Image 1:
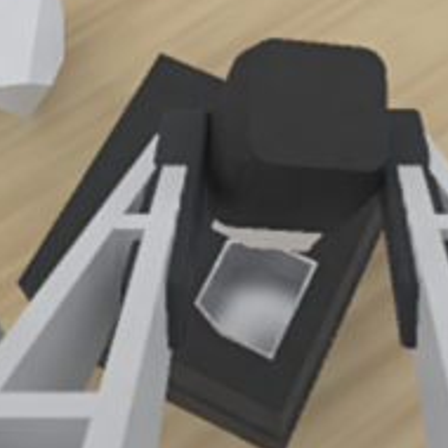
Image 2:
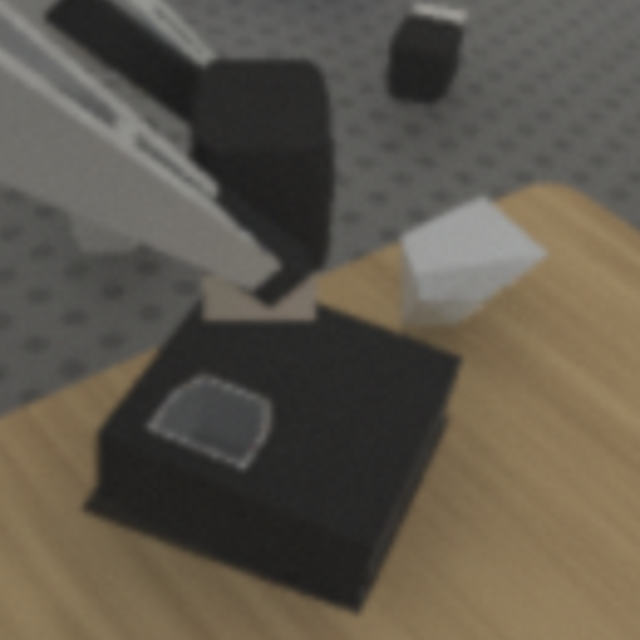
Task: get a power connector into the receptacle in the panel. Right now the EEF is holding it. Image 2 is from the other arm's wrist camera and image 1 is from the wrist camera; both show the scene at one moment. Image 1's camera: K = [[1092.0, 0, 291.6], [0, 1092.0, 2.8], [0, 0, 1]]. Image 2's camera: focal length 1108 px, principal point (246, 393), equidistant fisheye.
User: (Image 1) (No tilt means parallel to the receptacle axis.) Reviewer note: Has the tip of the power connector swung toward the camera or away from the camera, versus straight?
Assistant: The tip has swung 7° away from the camera.
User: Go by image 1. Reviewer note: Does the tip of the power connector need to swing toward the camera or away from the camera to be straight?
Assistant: The tip needs to swing 7° toward the camera.
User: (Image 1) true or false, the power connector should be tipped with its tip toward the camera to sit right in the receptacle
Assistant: true
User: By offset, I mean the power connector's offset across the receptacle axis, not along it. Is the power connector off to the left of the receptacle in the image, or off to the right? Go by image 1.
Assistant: It's off to the right.
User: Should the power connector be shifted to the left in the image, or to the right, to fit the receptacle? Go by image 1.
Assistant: It should be shifted to the left.
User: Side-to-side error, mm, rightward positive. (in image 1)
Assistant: 2.3 mm
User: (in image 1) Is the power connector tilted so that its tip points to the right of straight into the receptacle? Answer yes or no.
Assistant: no
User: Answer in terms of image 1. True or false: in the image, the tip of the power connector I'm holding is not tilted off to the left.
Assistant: False
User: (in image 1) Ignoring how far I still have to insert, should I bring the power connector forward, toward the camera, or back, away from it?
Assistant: I should bring it forward.
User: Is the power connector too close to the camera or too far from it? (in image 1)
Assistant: Too far
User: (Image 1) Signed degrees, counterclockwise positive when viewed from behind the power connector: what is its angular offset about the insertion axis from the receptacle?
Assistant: +25
